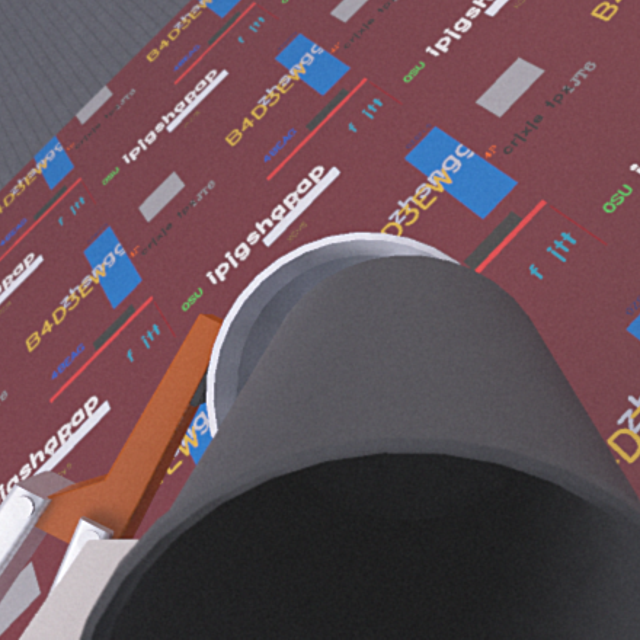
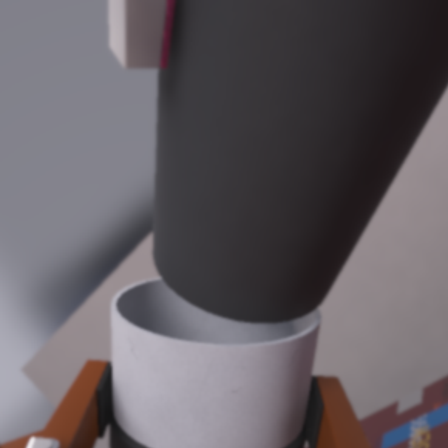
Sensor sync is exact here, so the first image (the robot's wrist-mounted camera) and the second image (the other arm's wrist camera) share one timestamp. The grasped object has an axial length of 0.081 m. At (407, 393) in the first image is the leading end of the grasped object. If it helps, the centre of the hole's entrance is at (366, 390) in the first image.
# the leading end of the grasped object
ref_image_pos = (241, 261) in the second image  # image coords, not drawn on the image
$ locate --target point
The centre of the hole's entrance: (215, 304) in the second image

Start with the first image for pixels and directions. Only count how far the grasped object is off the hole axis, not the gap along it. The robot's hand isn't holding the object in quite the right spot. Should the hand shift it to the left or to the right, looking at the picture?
It should shift it to the left.

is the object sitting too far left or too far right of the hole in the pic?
too far right

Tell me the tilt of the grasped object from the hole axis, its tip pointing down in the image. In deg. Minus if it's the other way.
-22
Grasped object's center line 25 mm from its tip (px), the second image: (265, 179)
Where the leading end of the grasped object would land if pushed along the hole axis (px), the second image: (238, 302)
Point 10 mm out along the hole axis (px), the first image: (365, 392)
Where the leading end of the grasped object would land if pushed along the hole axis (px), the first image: (405, 390)
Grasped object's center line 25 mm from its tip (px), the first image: (407, 464)
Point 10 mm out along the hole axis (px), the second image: (217, 270)

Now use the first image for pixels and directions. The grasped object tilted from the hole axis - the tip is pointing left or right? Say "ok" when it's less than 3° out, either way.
ok

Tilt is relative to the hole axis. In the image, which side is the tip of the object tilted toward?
Right
